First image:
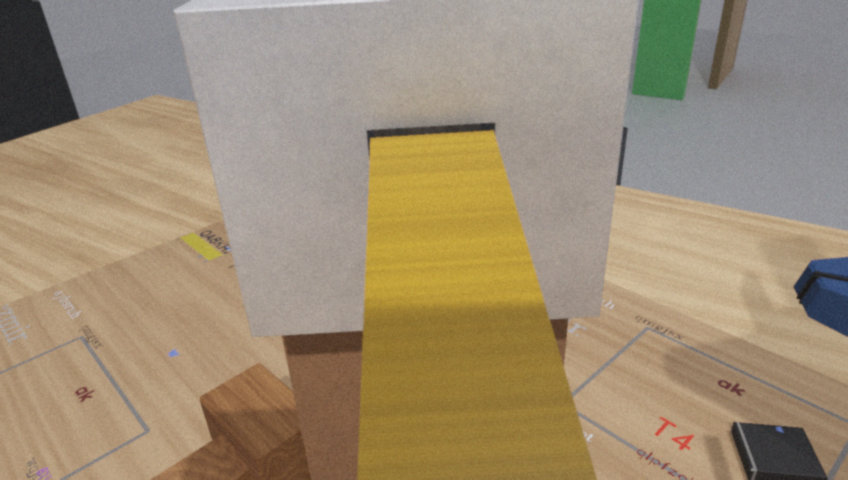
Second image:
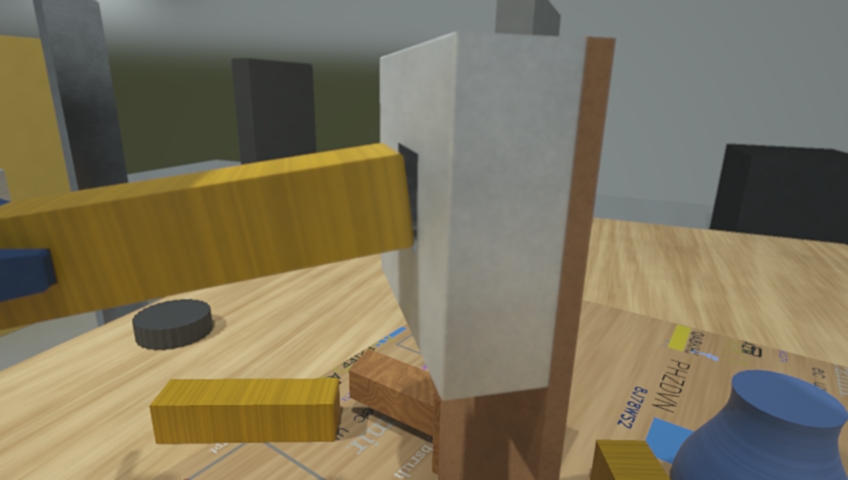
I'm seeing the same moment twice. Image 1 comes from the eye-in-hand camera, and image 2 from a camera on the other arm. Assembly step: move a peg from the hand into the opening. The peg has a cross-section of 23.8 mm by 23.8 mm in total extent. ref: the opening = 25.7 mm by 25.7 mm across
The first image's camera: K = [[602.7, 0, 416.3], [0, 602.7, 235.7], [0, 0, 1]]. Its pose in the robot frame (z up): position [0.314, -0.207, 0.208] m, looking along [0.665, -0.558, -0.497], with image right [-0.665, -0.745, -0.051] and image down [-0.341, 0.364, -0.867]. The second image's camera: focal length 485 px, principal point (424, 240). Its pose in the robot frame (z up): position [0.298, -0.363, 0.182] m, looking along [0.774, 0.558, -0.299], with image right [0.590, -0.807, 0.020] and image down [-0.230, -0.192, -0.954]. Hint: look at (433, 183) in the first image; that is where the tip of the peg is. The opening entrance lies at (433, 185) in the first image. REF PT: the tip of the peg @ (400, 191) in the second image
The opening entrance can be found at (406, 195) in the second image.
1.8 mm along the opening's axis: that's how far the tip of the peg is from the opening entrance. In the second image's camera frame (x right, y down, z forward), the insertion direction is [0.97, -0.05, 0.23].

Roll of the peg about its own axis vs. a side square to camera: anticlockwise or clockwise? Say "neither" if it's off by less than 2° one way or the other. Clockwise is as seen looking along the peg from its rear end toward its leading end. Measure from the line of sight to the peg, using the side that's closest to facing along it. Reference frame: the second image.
clockwise

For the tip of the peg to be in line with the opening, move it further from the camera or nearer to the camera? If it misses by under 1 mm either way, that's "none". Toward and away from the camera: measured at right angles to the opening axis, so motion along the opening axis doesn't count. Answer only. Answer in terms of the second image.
none

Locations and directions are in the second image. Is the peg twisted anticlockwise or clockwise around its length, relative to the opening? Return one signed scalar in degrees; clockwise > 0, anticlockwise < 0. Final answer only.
0

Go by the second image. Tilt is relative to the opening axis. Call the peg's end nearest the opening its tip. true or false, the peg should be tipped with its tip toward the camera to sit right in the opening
false

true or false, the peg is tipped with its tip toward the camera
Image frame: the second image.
true

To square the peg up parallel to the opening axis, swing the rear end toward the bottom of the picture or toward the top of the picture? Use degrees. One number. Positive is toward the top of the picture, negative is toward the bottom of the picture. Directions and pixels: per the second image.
8
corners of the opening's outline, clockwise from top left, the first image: (366, 130), (495, 122), (494, 234), (377, 241)
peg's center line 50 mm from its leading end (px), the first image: (456, 379)
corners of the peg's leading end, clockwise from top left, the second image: (386, 145), (402, 156), (414, 242), (397, 220)
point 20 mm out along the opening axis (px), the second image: (331, 197)
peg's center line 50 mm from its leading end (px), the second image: (204, 226)
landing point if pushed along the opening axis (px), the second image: (406, 191)
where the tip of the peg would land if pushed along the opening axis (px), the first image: (433, 180)

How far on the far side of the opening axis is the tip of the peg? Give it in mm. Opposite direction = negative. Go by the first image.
-1.1

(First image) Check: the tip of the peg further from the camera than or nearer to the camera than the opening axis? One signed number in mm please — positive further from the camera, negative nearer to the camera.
-1.1
